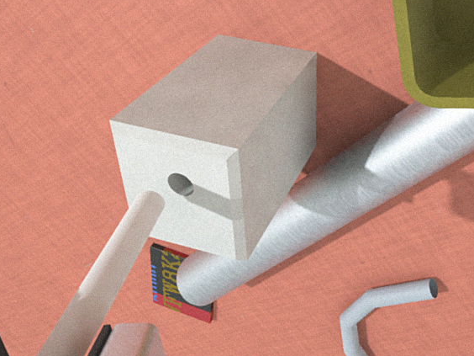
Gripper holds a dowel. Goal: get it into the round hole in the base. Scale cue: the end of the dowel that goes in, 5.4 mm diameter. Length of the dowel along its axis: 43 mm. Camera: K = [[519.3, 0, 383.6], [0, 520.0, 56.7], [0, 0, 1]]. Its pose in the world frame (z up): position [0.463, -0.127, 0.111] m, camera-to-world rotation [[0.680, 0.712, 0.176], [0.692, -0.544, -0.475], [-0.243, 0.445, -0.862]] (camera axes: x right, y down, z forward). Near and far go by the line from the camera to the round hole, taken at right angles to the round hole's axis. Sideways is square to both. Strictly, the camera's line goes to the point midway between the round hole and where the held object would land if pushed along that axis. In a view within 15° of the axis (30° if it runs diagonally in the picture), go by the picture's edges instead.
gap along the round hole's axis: 6.2 mm
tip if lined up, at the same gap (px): (161, 206)
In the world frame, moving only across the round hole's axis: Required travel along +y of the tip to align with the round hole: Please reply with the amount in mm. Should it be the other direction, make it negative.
+1.2
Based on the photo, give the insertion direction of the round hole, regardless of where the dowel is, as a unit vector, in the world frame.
[0.00, 0.00, -1.00]
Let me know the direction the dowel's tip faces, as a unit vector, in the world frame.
[-0.15, -0.22, -0.96]
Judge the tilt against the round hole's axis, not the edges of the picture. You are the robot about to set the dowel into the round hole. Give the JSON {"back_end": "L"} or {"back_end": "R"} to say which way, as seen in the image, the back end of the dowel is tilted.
{"back_end": "R"}
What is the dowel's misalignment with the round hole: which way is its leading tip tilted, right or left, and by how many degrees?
Left, 10 degrees
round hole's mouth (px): (180, 184)
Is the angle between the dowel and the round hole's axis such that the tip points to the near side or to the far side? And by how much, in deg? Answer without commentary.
far side, 12 deg
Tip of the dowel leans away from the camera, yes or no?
Yes
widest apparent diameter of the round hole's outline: 29 px
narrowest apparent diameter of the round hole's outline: 19 px
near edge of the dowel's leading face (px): (157, 193)
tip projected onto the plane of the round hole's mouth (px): (170, 180)
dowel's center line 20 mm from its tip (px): (99, 289)
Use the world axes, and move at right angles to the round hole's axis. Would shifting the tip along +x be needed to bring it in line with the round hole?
yes
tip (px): (150, 202)
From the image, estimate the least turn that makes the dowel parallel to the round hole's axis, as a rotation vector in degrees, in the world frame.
[13, -9, 0]
